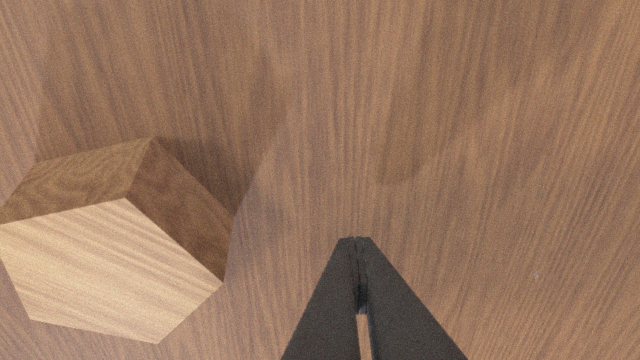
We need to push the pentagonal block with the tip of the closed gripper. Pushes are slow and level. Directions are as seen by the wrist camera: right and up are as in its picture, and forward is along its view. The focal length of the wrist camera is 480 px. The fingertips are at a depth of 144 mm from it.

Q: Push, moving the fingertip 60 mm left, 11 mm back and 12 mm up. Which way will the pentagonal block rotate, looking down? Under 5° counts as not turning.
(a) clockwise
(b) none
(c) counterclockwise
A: c
